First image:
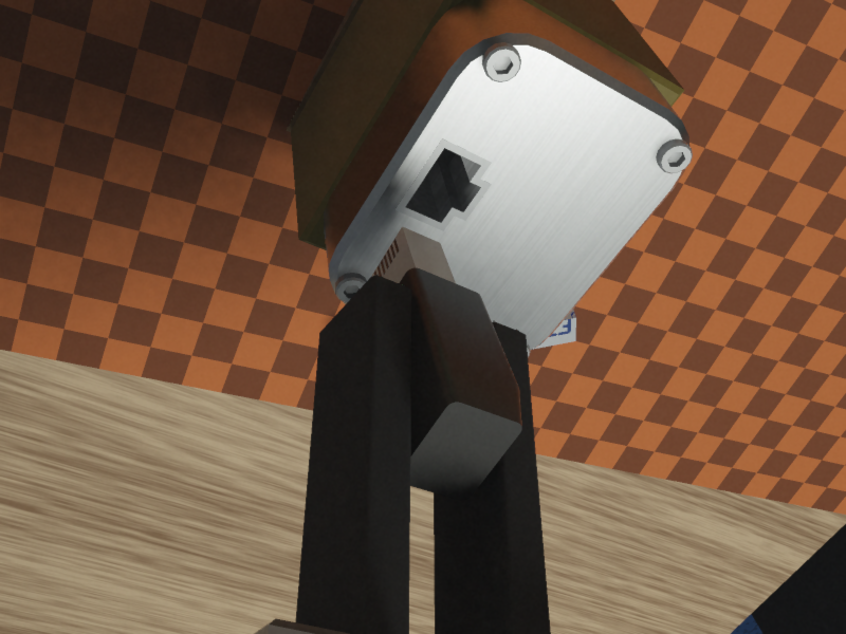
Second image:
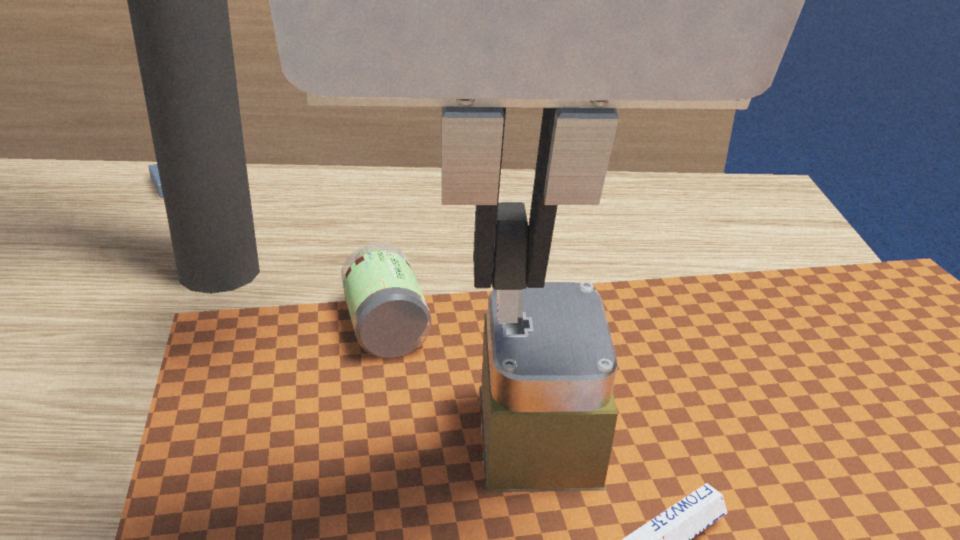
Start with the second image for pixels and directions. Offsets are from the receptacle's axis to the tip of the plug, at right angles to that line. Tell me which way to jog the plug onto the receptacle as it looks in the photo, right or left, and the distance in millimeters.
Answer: Right, 3 millimeters
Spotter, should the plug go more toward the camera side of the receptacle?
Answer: No
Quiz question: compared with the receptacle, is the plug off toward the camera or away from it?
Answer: Toward it
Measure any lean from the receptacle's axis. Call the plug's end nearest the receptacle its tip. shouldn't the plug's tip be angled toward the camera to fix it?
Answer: no
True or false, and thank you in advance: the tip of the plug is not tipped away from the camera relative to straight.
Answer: True
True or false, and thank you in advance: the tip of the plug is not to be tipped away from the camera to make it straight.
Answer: False
